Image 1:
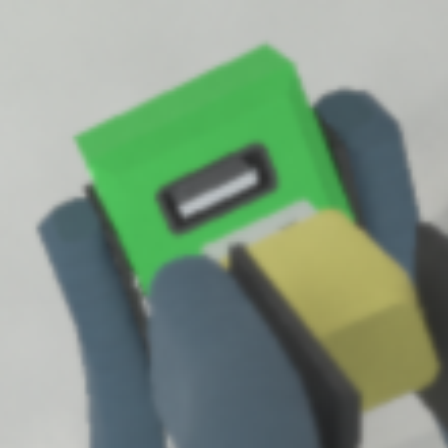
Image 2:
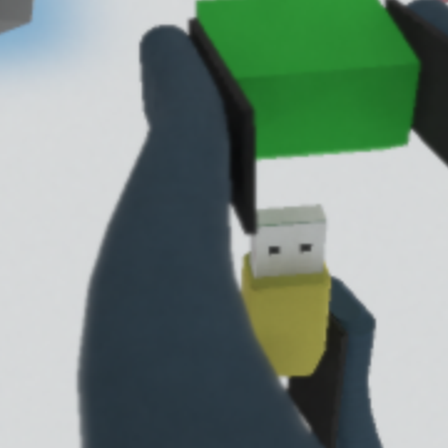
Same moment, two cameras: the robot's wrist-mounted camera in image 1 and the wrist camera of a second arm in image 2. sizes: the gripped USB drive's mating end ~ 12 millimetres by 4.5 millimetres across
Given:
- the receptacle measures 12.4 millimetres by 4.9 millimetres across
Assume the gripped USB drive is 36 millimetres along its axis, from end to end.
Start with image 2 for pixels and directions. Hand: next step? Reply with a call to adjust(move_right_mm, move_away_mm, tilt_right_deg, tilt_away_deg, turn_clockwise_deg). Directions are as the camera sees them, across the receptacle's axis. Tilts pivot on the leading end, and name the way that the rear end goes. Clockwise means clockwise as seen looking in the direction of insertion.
adjust(0.0, 0.2, 0, 0, 0)

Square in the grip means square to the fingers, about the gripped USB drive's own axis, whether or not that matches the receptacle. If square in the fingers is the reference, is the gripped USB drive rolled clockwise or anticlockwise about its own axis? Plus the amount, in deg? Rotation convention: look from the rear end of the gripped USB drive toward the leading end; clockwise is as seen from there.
20° anticlockwise

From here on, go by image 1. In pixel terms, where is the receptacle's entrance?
(217, 189)

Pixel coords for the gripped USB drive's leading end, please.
(260, 241)

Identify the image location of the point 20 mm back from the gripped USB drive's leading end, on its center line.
(311, 303)

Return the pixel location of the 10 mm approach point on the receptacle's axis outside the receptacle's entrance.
(236, 212)

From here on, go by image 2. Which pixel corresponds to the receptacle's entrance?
(294, 111)

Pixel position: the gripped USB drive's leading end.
(288, 214)

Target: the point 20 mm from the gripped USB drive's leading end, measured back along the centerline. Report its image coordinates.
(284, 299)

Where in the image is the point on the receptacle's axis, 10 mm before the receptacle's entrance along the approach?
(291, 162)

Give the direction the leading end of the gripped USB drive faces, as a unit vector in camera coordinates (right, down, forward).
[-0.09, -0.83, -0.55]

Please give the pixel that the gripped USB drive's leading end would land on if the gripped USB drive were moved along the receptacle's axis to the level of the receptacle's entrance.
(294, 111)

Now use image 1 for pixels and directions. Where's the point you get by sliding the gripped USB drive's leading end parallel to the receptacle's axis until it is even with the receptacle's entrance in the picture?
(218, 190)
